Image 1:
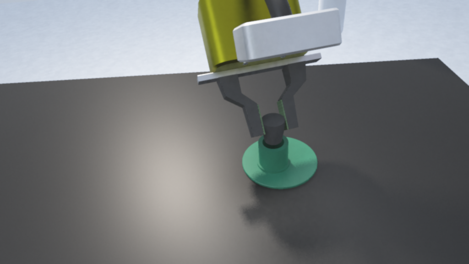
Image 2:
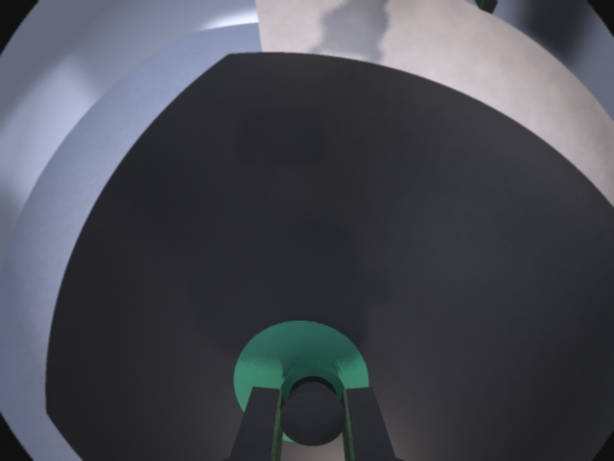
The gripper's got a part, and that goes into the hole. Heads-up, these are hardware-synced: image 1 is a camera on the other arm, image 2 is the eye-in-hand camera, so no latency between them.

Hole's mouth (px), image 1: (273, 141)
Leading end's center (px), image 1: (273, 139)
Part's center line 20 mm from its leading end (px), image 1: (273, 122)
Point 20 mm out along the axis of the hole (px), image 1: (273, 125)
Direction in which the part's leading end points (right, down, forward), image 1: [0.08, 0.79, 0.61]
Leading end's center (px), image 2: (312, 399)
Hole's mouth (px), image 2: (312, 397)
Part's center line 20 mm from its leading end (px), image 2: (312, 417)
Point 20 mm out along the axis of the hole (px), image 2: (312, 414)
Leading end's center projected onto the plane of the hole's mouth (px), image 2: (312, 397)
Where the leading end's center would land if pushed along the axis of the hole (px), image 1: (273, 141)
